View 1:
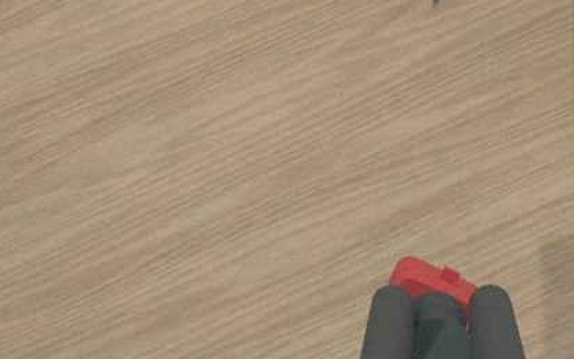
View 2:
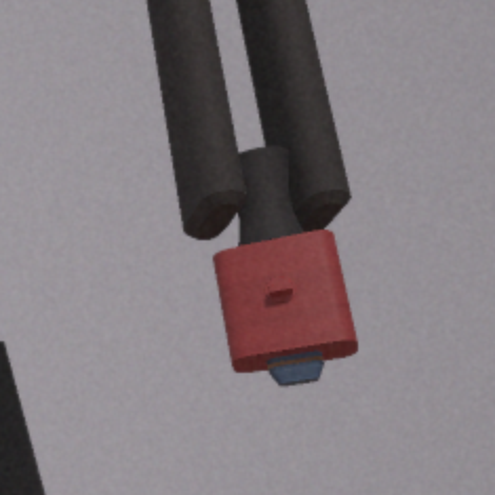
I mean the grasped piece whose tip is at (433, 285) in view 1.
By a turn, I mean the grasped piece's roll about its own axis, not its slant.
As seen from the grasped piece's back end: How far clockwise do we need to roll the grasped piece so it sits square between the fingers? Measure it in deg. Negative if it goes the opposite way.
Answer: -25.8
